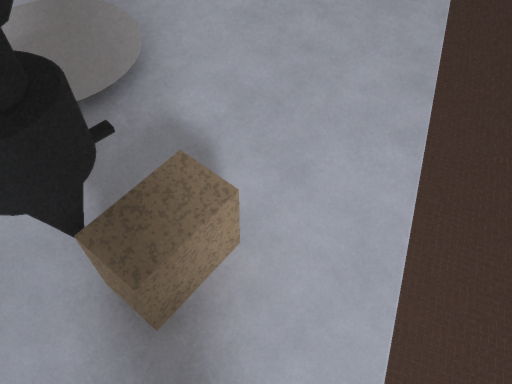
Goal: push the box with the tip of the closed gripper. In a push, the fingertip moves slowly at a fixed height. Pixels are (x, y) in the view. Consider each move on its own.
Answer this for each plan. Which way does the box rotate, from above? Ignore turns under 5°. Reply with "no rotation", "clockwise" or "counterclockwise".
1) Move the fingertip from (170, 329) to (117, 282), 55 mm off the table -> clockwise
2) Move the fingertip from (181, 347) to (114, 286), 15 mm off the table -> clockwise
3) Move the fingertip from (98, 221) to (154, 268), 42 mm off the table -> counterclockwise
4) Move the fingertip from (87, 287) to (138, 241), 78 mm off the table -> no rotation
